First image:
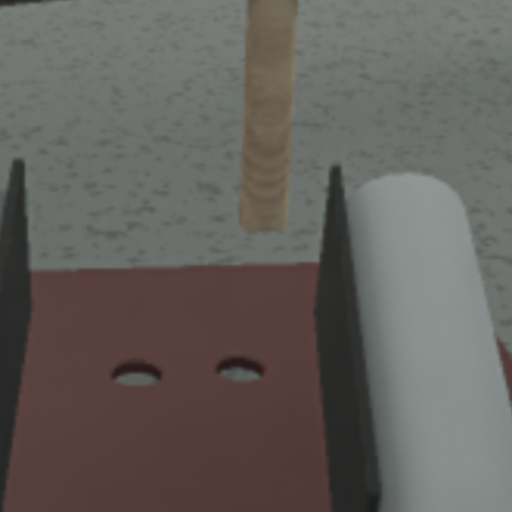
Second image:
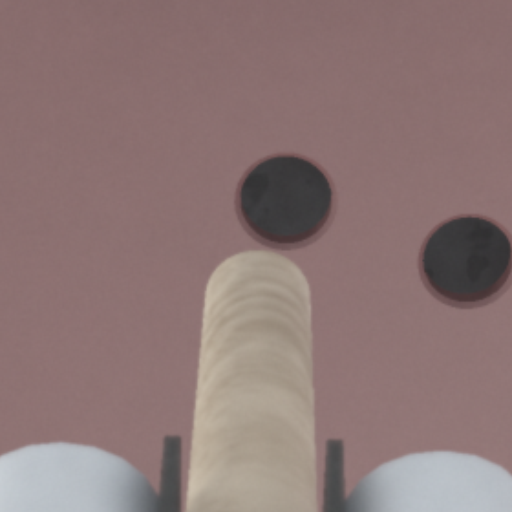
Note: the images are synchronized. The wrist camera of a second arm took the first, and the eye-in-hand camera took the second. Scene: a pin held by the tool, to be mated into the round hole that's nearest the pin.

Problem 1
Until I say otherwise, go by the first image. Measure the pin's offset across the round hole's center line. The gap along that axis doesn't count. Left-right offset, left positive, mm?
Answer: -2.4 mm
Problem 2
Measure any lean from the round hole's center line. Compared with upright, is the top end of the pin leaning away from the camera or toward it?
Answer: away
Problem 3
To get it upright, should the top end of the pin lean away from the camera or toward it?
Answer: toward
